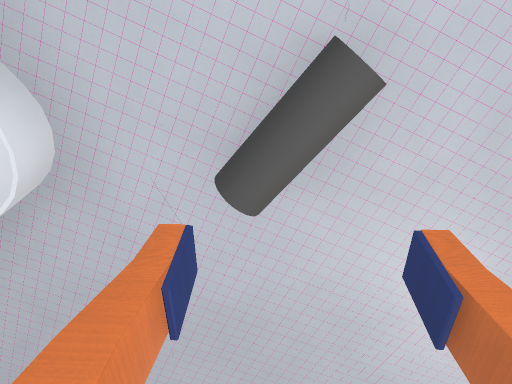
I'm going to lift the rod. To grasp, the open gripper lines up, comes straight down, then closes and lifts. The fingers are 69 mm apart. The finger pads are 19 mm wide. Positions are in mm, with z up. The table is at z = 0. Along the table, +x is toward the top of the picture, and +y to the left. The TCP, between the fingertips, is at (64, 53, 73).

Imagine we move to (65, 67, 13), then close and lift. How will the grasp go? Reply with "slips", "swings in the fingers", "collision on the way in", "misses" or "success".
success
